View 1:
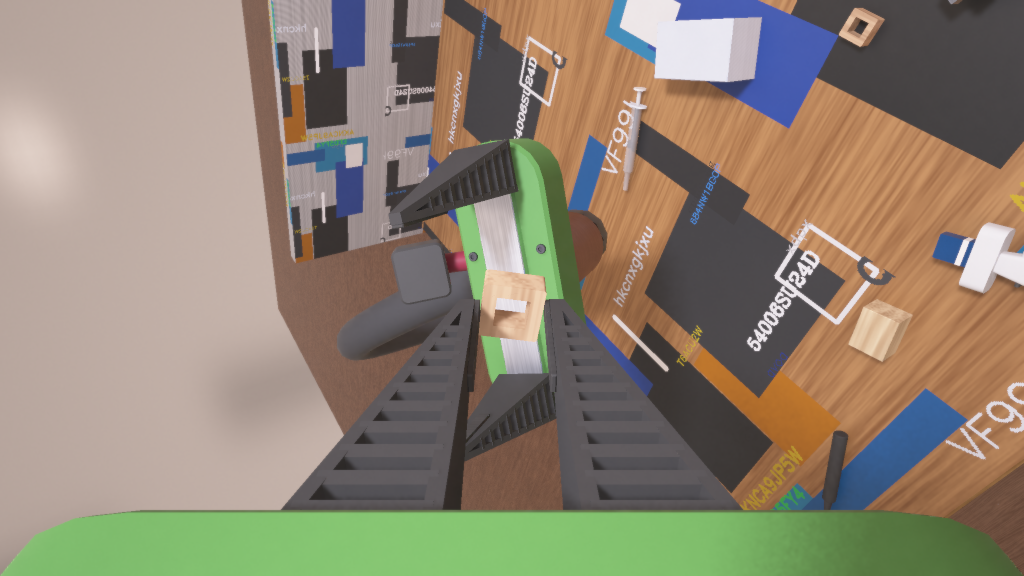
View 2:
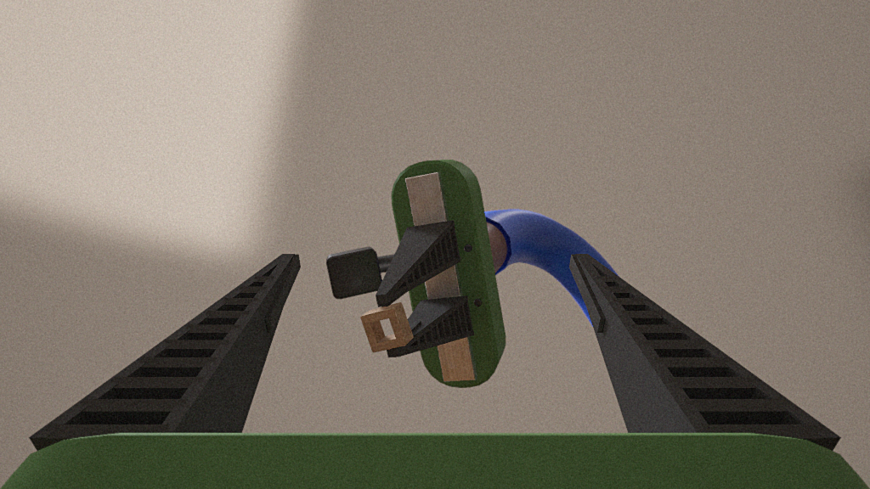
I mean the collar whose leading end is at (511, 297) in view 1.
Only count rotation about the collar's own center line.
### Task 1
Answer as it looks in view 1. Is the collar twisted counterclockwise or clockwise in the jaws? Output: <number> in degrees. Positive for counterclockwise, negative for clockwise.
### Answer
-8

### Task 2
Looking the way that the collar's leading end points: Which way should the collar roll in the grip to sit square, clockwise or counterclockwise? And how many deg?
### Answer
counterclockwise, 8 deg
